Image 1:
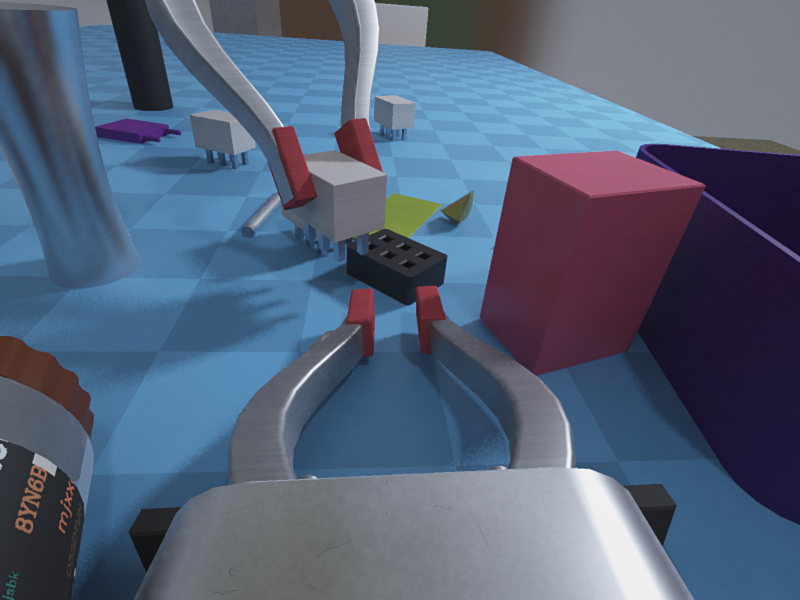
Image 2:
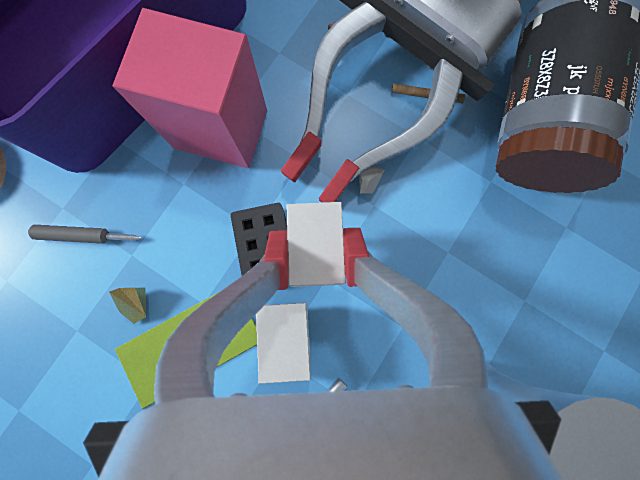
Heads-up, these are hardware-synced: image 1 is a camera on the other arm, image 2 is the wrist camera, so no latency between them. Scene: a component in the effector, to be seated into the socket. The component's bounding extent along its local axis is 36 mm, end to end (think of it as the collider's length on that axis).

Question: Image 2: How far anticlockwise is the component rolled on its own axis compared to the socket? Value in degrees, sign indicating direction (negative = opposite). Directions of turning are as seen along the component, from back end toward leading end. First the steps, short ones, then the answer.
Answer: Across its leading end, its midline runs from [301, 252] to [330, 251]
Matched to the socket, that would run from [302, 255] to [330, 249]
So it's rolled about 10° clockwise
Answer: -10
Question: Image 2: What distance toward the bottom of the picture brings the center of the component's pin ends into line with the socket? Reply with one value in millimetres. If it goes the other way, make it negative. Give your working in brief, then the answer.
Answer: Leading end at [316, 252], socket at [262, 242]
Gap along the axis ≈ 8.0 mm
Pushed straight in, it lands at [316, 253]
Its miss has a component of 11.2 px toward the bottom of the picture
Scale that way ≈ 1.77 px/mm
Offset = 11.2 / 1.77 = 6.3 mm
Answer: -6.3
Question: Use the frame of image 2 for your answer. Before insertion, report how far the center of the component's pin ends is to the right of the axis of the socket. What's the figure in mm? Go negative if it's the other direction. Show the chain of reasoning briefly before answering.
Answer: Leading end at [316, 252], socket at [262, 242]
Gap along the axis ≈ 8.0 mm
Pushed straight in, it lands at [316, 253]
Its miss has a component of 53.8 px to the right
Scale that way ≈ 1.78 px/mm
Offset = 53.8 / 1.78 = 30.2 mm
Answer: 30.2
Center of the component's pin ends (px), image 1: [336, 245]
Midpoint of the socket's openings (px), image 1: [396, 250]
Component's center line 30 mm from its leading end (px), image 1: [334, 180]
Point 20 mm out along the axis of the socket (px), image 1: [399, 212]
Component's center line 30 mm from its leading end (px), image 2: [315, 244]
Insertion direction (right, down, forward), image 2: [0.00, 0.14, 0.99]
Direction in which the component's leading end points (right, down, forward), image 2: [0.00, 0.14, 0.99]
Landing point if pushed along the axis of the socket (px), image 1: [336, 260]
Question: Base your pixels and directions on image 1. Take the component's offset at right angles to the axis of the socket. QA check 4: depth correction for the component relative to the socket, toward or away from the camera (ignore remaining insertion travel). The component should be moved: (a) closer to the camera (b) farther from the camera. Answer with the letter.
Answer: b
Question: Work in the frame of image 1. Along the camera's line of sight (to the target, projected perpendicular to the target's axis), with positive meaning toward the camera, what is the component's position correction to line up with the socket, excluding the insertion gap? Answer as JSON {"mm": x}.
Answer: {"mm": -12.0}
